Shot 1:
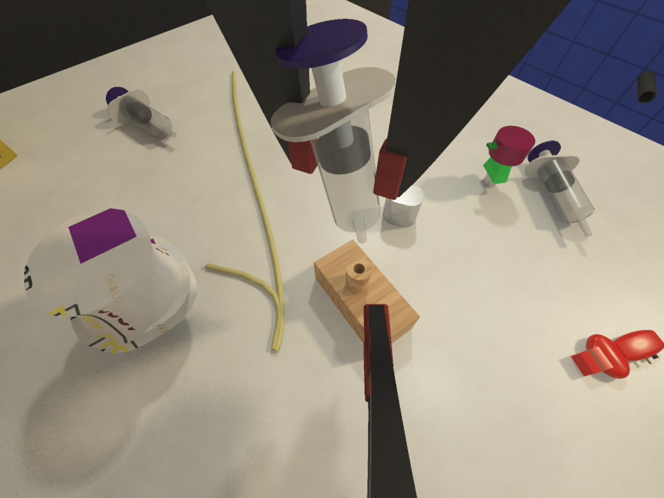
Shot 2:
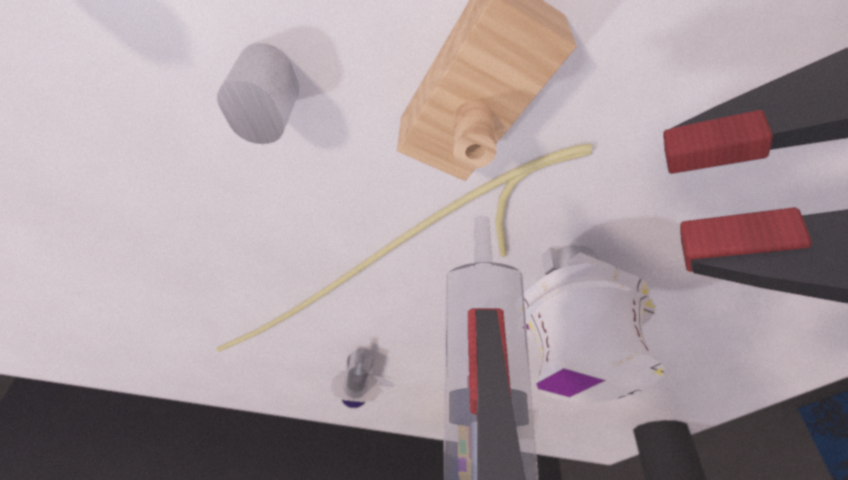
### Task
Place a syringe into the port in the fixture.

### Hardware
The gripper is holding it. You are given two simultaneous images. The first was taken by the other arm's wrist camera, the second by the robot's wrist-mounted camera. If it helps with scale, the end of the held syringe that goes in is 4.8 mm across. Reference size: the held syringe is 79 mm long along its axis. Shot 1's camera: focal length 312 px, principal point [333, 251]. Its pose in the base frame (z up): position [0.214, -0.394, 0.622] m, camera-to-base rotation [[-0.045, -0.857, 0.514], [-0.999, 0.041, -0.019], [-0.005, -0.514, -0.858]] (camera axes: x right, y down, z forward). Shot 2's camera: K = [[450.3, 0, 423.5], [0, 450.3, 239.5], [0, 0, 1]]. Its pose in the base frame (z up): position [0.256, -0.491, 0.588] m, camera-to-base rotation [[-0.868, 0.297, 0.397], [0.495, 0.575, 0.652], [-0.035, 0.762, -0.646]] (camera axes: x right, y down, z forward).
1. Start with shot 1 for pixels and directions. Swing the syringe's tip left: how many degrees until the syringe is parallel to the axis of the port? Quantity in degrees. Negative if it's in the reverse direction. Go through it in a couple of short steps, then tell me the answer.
Tip at [362, 240]
50 mm back along its center line: [341, 142]
If it were straight, that would be at [374, 150]
The difference has a component of 34.0 px left
At about 3.24 px/mm, that's 34.0 / 3.24 = 10.5 mm
Its rear end leans asin(10.5 / 50) = 12° that way, so its tip points right
=> 12
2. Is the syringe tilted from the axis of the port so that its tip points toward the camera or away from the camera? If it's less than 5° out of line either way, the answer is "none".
none
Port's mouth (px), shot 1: [359, 268]
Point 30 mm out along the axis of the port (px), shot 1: [363, 236]
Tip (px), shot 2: [481, 219]
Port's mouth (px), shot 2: [474, 152]
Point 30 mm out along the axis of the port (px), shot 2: [479, 224]
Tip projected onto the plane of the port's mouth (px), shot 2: [477, 152]
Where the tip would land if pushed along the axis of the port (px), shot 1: [358, 269]
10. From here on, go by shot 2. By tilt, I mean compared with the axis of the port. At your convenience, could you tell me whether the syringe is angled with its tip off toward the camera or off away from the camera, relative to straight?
Toward
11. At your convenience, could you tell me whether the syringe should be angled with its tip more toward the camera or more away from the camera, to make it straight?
Away
